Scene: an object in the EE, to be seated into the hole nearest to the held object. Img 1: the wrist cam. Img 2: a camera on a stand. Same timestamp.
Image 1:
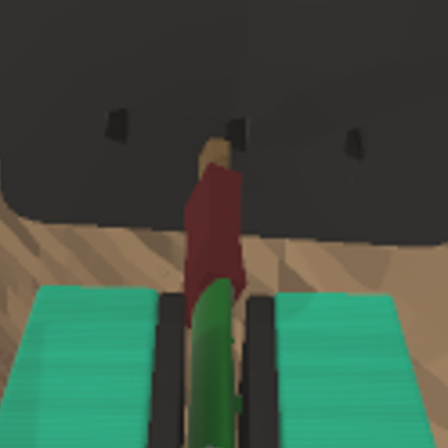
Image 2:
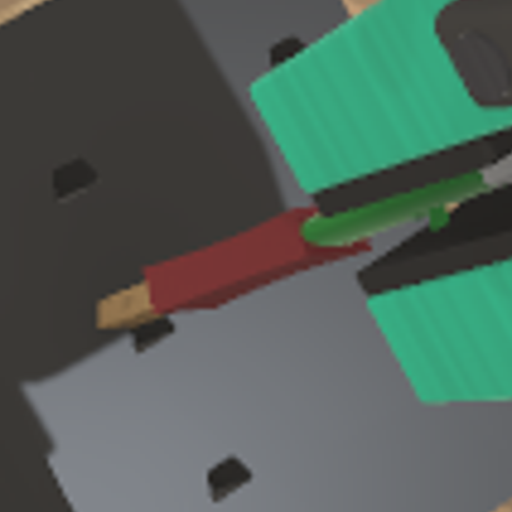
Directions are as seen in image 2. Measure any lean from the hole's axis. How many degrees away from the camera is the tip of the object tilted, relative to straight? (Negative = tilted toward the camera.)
-3.9°

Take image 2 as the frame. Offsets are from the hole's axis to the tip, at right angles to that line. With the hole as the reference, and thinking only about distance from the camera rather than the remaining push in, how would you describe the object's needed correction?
Further from the camera

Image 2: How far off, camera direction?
2.9 mm too close to the camera.

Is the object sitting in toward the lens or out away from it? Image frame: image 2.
in

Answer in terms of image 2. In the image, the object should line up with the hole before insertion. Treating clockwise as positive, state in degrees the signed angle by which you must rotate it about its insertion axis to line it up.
-19.4°

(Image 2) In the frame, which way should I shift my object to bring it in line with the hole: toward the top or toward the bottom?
bottom

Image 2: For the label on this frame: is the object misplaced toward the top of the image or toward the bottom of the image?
Top
